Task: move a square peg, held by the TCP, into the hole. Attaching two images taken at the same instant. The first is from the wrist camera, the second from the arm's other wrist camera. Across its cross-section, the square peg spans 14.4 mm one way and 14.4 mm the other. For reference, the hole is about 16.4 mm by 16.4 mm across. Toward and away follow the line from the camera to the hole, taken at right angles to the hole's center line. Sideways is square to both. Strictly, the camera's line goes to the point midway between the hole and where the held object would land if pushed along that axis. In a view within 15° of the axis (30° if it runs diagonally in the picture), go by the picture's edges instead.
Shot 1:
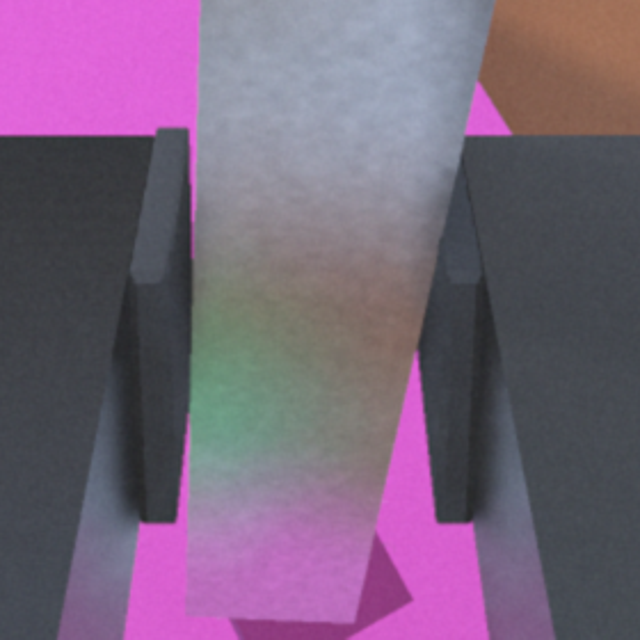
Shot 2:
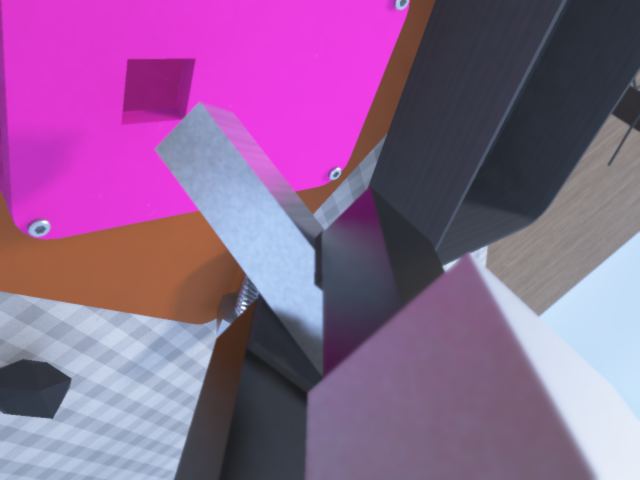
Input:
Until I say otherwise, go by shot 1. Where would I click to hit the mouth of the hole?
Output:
(297, 565)

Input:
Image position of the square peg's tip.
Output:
(272, 539)

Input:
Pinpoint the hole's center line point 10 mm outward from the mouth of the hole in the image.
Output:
(285, 555)

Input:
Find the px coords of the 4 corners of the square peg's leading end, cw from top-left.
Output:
(194, 461), (354, 468), (354, 623), (185, 616)

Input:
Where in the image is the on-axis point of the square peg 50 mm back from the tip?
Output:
(309, 219)

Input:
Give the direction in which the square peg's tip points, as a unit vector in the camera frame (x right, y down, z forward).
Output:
[-0.06, 0.62, 0.78]

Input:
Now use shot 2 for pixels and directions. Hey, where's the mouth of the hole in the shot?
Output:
(158, 91)

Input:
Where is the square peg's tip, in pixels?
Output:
(195, 130)

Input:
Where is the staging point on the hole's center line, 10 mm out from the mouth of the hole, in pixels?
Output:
(178, 114)

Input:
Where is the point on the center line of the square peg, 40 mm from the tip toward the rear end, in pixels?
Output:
(304, 274)

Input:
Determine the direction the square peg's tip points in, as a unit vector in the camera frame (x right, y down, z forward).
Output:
[-0.60, -0.78, 0.17]

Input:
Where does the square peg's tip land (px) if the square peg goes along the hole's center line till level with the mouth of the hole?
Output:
(161, 91)

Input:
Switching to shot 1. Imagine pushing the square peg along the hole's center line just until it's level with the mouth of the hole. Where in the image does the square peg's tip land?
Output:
(293, 558)

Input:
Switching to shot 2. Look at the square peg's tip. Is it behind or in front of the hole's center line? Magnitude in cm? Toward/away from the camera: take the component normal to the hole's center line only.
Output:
behind, 0.05 cm

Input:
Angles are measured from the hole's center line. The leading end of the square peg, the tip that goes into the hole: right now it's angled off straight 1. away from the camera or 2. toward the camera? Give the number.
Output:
2

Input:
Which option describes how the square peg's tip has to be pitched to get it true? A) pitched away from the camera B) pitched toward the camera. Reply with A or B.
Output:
A

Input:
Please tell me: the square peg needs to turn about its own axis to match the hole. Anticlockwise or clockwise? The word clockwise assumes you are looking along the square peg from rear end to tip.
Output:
anticlockwise

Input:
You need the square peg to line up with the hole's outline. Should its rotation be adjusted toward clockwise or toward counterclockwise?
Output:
It should be adjusted toward counterclockwise.

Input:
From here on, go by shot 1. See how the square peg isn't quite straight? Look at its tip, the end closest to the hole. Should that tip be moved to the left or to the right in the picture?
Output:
Right

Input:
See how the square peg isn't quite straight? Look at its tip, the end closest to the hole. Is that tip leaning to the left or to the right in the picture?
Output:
Left

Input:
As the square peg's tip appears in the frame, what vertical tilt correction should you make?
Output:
Tip tilted up

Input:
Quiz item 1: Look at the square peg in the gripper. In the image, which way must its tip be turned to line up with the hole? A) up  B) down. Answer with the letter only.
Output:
A
